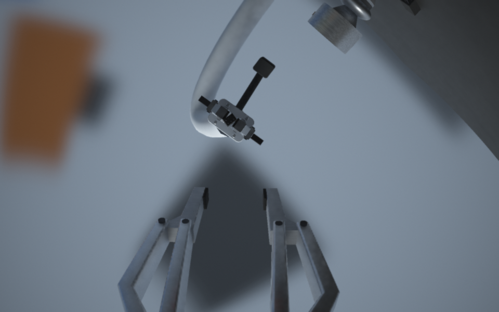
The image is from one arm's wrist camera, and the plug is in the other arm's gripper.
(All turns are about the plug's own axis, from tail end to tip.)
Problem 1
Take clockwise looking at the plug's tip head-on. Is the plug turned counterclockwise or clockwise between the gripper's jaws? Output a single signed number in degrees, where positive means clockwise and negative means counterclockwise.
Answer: 17
